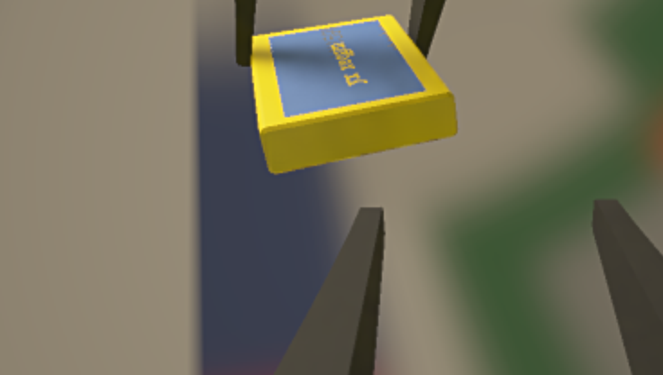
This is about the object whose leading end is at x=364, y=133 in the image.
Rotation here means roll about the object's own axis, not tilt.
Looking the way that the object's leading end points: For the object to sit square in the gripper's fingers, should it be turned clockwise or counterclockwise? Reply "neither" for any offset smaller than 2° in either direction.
Counterclockwise
